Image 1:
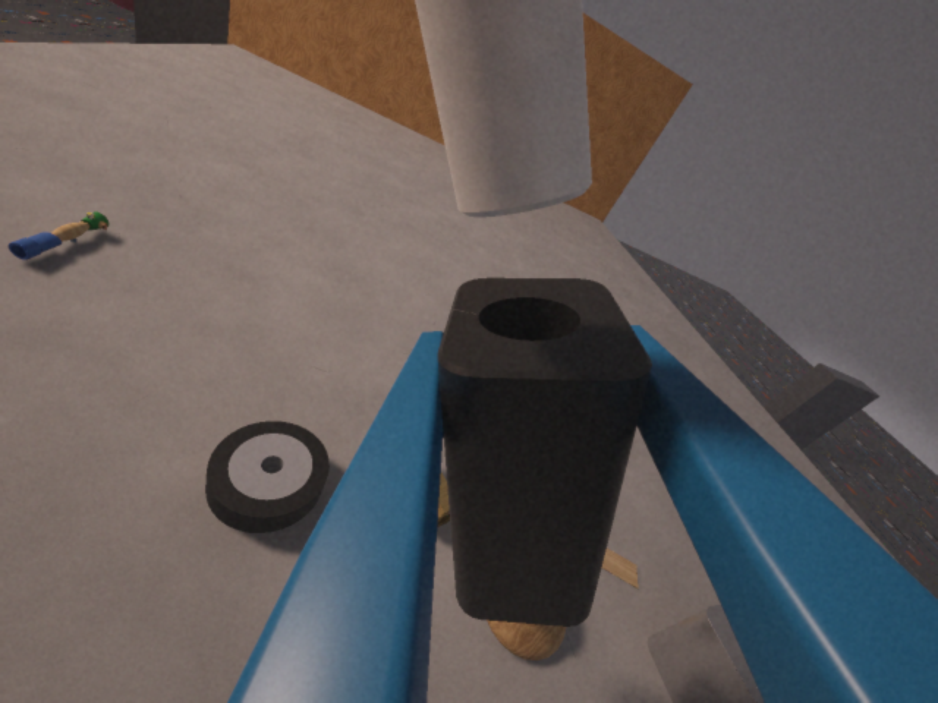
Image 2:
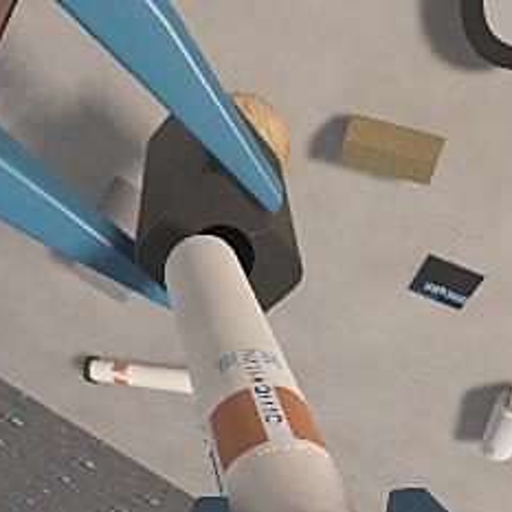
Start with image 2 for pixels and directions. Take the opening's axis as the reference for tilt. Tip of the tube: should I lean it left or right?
Right.
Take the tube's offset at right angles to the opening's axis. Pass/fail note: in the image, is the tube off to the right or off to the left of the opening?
Off to the left
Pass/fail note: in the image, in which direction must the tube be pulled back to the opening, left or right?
Right
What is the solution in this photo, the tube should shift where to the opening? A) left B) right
B
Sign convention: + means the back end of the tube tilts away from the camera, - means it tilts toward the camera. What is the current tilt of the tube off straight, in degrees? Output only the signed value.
-6
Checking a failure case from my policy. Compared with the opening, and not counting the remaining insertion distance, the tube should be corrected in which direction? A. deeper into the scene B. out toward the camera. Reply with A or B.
A
